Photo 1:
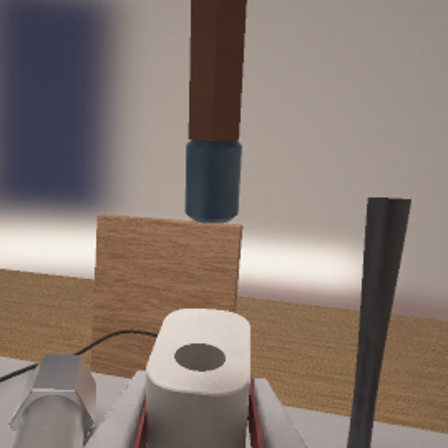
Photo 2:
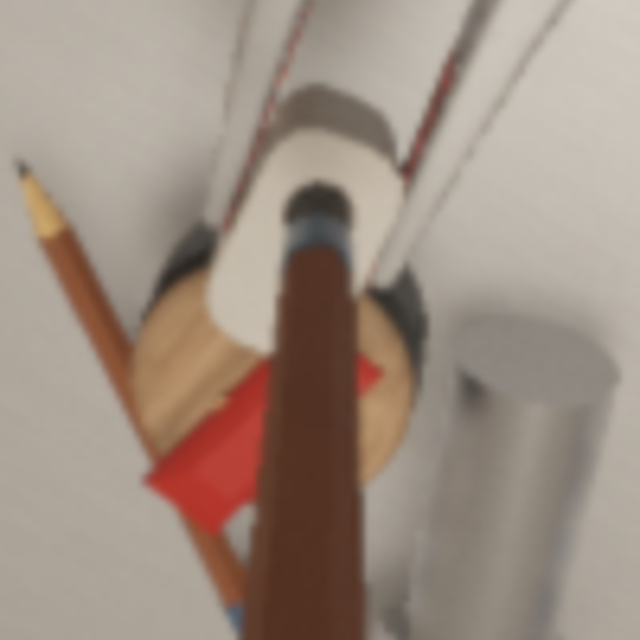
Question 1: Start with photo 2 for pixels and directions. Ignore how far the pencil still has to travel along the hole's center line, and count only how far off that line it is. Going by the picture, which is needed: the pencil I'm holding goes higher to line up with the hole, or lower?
lower
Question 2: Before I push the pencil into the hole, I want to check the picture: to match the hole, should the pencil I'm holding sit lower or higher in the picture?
lower
